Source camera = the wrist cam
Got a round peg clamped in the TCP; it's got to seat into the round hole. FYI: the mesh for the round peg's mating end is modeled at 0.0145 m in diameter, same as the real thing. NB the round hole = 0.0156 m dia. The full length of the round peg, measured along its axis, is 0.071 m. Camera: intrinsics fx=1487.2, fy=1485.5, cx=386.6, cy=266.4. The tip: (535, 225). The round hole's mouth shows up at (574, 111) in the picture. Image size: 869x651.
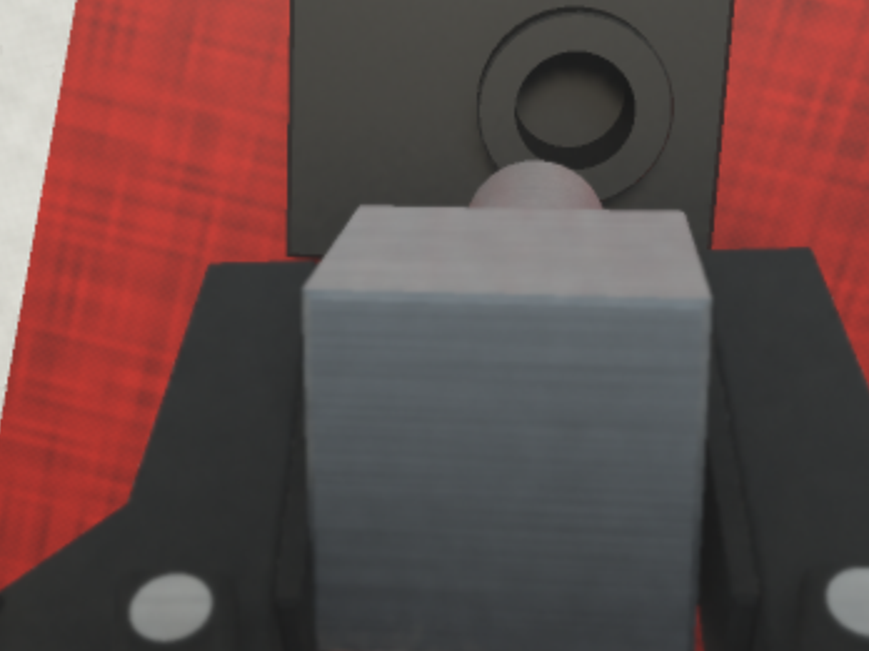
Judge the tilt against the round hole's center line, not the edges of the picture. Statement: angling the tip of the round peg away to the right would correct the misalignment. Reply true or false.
false

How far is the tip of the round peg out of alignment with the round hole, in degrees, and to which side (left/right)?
3 degrees, right

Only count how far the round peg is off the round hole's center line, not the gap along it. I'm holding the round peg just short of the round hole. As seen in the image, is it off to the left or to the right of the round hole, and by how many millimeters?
To the left, 6 mm

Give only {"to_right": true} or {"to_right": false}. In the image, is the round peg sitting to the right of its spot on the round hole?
{"to_right": false}

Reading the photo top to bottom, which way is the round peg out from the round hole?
Toward the bottom

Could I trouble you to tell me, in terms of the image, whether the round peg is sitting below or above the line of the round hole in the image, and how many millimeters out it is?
Below, 6 mm
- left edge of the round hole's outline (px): (514, 110)
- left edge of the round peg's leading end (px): (485, 223)
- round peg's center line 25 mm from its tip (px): (527, 287)
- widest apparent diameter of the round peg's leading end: 102 px
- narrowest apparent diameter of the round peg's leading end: 98 px
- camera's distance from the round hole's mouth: 19.5 cm
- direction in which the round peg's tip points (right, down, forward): [0.13, -0.25, 0.96]

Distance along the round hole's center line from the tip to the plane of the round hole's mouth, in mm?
Hard to tell from nearly end-on: probably 28 to 49 mm. A side view would settle it.
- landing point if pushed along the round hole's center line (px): (527, 154)
